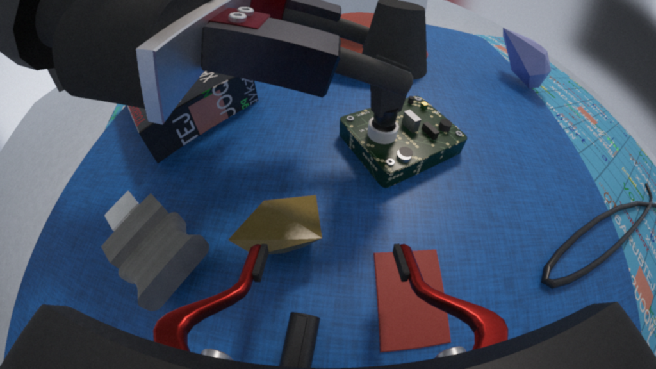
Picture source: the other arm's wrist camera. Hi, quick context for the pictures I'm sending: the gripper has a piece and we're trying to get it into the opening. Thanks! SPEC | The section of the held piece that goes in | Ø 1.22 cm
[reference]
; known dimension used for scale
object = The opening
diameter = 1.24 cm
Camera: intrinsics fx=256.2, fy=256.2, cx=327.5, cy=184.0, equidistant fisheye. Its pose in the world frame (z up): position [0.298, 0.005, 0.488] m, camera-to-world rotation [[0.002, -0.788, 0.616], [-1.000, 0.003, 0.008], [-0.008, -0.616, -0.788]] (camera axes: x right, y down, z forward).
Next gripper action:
It's lined up and straight, so guide it straight in.
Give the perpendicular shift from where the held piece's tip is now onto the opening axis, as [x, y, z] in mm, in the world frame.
[0.0, 0.0, 0.0]
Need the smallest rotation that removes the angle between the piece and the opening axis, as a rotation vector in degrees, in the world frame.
[0, 0, 0]
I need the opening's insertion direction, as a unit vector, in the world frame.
[0.00, 0.00, -1.00]
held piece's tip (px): [384, 119]
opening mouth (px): [383, 124]
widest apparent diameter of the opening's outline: 23 px
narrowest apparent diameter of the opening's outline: 14 px
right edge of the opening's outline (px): [395, 126]
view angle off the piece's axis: 53.8°
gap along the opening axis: 2.9 mm
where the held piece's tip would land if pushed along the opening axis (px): [383, 124]
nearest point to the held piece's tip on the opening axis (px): [384, 119]
